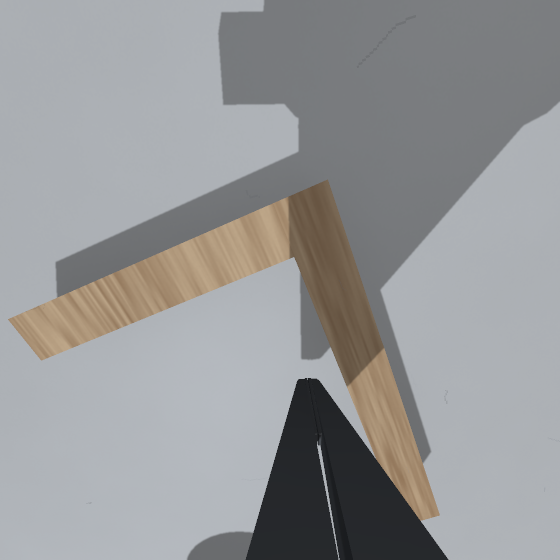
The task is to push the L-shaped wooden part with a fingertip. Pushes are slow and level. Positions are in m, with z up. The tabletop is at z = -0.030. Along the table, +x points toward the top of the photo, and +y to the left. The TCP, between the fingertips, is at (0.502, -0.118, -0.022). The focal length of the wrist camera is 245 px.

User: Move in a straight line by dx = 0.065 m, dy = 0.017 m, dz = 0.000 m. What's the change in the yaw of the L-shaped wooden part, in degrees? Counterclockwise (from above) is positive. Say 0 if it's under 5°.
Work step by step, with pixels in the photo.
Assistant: The push goes from (307, 382) to (255, 191).
In the photo, it goes mostly up.
The center of mass is at (293, 342).
The push's line passes through the center of mass.
Pushing up, through the center of mass, slides it with almost no turn.
Answer: 0

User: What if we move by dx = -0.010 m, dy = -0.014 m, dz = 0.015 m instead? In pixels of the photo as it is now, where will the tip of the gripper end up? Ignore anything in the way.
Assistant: (356, 441)
